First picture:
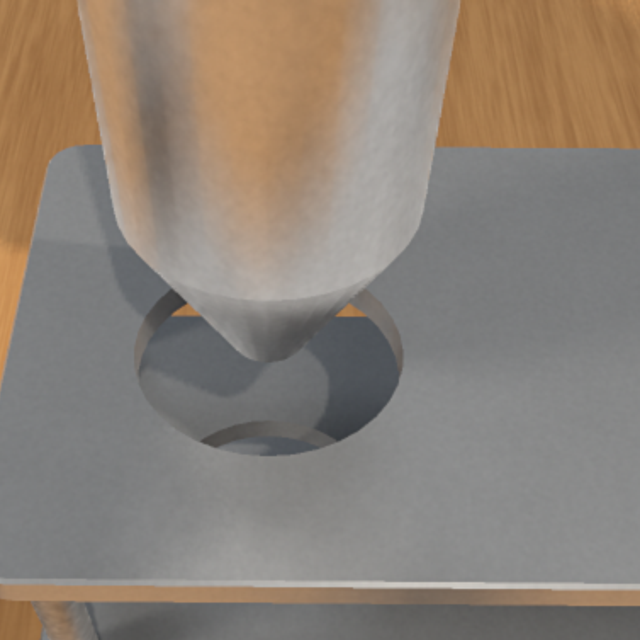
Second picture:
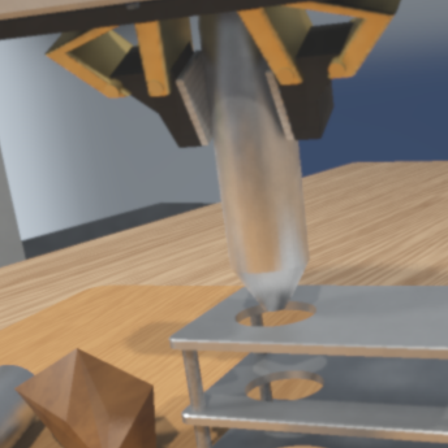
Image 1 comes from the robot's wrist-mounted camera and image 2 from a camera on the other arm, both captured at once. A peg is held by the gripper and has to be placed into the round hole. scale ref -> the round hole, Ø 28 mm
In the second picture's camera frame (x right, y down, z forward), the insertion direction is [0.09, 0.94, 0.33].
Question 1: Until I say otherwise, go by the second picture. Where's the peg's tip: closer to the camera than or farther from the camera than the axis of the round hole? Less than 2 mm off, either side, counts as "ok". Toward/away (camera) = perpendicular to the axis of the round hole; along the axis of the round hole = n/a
ok
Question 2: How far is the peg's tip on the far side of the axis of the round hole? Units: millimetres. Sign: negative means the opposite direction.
0
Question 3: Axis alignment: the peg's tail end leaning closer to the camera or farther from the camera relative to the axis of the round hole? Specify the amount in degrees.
0°
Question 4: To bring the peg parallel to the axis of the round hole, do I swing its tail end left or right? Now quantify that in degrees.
0°
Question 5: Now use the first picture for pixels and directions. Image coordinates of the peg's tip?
(268, 334)
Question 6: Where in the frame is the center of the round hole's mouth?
(268, 349)
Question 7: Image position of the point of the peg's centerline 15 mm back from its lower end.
(268, 201)
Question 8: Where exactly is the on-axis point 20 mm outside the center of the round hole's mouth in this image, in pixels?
(268, 169)
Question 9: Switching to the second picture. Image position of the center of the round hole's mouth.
(275, 313)
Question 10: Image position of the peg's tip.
(275, 308)
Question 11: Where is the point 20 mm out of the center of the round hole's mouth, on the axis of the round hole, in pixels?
(269, 256)
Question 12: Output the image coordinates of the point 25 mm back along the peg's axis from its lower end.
(266, 235)
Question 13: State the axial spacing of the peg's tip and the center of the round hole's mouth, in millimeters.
2
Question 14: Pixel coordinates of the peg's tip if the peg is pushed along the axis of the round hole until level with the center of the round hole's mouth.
(276, 313)
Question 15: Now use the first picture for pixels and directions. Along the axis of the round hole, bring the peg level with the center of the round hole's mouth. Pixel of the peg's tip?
(268, 348)
